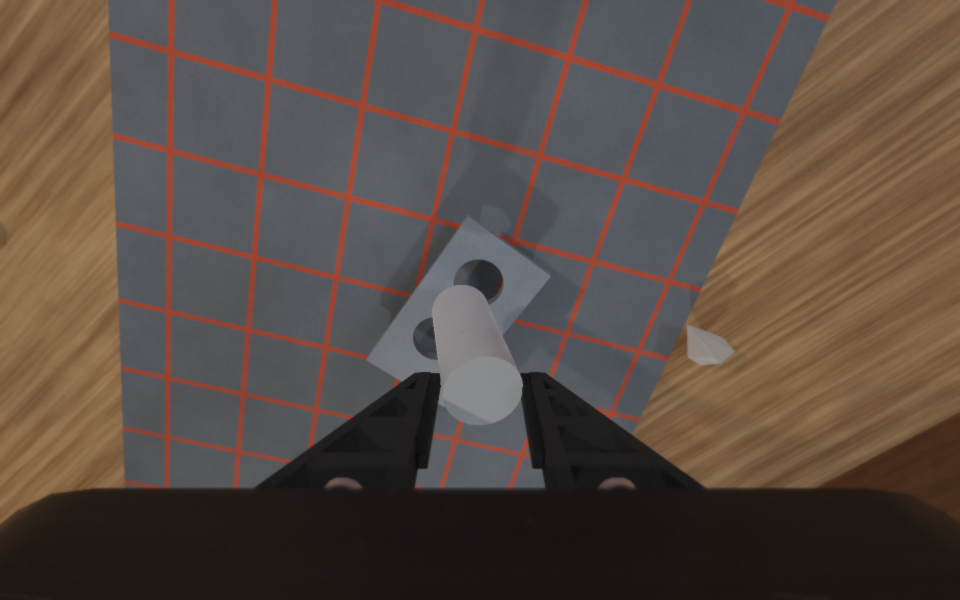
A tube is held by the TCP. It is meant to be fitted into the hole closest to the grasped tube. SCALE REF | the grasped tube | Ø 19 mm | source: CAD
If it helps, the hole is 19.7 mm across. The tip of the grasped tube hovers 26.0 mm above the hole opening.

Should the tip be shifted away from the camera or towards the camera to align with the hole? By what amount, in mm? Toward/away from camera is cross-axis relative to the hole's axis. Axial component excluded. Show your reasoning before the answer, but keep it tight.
Tip at [460, 310], hole at [478, 283]
Gap along the axis ≈ 26.0 mm
Pushed straight in, it lands at [463, 285]
Its miss has a component of 3.2 px away from the camera
Scale that way ≈ 2.42 px/mm
Offset = 3.2 / 2.42 = 1.3 mm
So: Towards, 1.3 mm

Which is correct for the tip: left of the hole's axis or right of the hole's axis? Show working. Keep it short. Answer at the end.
Tip at [460, 310], hole at [478, 283]
Gap along the axis ≈ 26.0 mm
Pushed straight in, it lands at [463, 285]
Its miss has a component of 15.4 px left
Scale that way ≈ 2.54 px/mm
Offset = 15.4 / 2.54 = 6.1 mm
So: Left

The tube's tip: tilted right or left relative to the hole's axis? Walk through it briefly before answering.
Tip at [460, 310]
30 mm back along its center line: [472, 354]
If it were straight, that would be at [455, 351]
The difference has a component of 17.5 px right
At about 3.7 px/mm, that's 17.5 / 3.7 = 4.7 mm
Its tail end leans asin(4.7 / 30) = 9° that way, so its tip points left
So: Left

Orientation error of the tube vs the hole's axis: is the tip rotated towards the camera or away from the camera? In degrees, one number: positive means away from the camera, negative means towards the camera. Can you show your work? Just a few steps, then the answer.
Tip at [460, 310]
30 mm back along its center line: [472, 354]
If it were straight, that would be at [455, 351]
The difference has a component of 2.4 px away from the camera
At about 3.3 px/mm, that's 2.4 / 3.3 = 0.7 mm
Its tail end leans asin(0.7 / 30) = 1° that way, so its tip points towards the camera
So: -1

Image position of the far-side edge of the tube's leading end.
[458, 332]

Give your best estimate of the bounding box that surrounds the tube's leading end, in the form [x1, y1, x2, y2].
[434, 286, 485, 332]

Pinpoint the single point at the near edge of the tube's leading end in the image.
[461, 286]

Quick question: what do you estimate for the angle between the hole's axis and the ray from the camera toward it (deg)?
18°

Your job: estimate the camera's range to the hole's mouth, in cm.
16.7 cm

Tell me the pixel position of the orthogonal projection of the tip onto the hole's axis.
[478, 307]
